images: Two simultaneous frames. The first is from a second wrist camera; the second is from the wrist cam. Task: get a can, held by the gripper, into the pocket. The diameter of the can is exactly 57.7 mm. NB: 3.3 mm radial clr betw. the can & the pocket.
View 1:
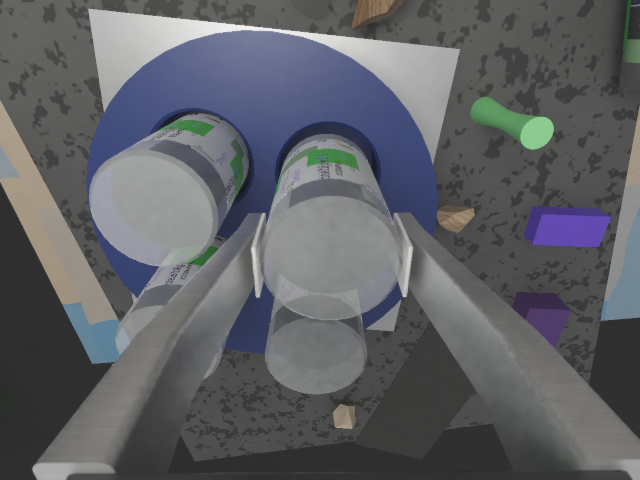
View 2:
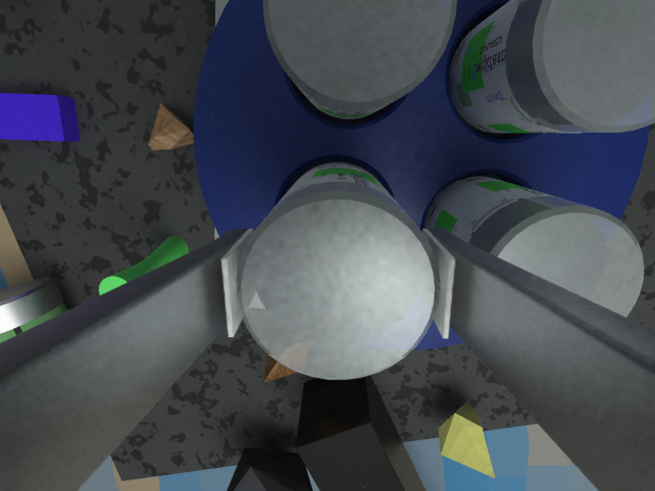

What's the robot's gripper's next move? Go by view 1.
It's lined up and straight, so guide it straight in.
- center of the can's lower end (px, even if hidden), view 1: (326, 178)
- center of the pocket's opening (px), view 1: (327, 175)
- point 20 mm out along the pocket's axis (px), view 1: (328, 186)
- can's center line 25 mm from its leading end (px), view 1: (326, 191)
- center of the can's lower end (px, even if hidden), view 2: (337, 214)
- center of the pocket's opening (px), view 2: (335, 217)
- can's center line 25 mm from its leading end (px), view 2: (337, 225)
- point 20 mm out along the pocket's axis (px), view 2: (334, 226)
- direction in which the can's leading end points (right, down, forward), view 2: [0.02, -0.28, 0.96]
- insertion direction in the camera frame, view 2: [0.02, -0.28, 0.96]
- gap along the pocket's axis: 0 mm
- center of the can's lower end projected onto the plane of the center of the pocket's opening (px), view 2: (337, 214)
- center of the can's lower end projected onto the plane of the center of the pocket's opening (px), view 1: (326, 178)
